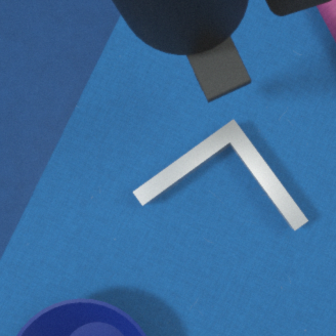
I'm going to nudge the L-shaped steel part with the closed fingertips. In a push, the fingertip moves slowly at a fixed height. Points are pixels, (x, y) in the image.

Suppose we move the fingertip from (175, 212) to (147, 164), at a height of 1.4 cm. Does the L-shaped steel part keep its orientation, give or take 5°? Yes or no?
No
